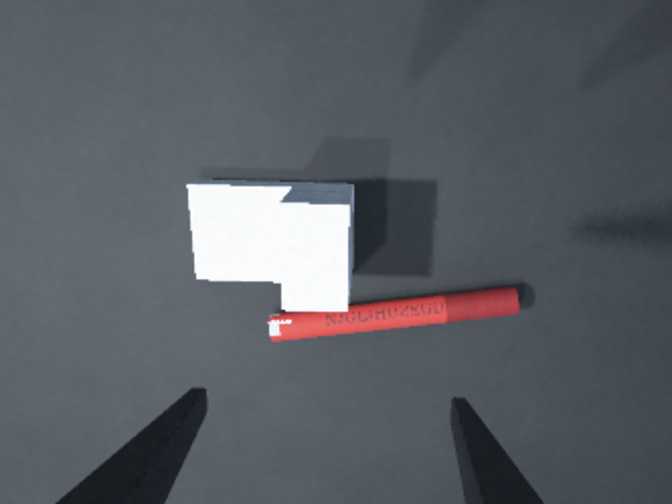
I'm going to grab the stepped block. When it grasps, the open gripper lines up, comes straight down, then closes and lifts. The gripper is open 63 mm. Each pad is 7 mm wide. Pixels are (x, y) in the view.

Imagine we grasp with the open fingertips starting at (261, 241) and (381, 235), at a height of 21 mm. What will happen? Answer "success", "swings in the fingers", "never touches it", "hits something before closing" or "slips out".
success
